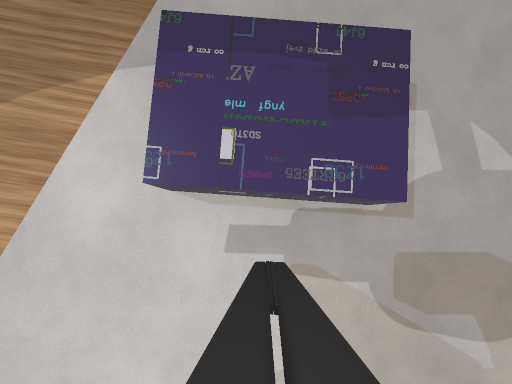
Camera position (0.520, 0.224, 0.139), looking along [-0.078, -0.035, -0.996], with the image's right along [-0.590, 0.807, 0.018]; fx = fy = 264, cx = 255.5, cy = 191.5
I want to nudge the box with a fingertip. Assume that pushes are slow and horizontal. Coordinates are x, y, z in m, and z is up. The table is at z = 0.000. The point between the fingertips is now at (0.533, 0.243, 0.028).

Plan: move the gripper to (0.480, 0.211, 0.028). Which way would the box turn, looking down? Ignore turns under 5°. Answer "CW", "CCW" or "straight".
straight

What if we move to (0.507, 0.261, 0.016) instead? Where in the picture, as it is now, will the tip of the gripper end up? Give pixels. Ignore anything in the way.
(331, 236)
